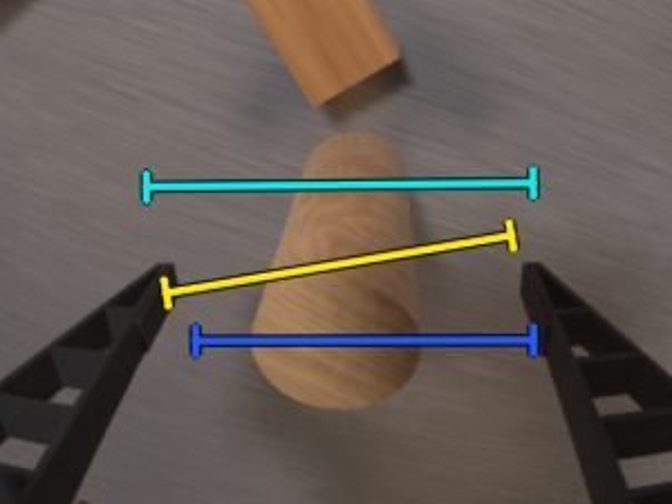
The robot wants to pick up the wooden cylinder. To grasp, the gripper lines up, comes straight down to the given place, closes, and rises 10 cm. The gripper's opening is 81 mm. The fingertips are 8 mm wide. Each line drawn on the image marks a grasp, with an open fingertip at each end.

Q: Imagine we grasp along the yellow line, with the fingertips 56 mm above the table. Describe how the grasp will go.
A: It's held firmly, and lifts cleanly.
